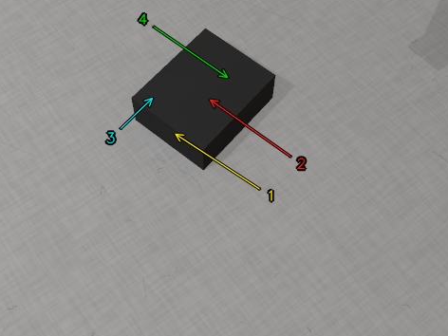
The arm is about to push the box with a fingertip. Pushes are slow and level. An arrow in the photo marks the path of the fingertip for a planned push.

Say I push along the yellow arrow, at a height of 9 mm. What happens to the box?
It slides, and turns clockwise by about 40° (seen from above).
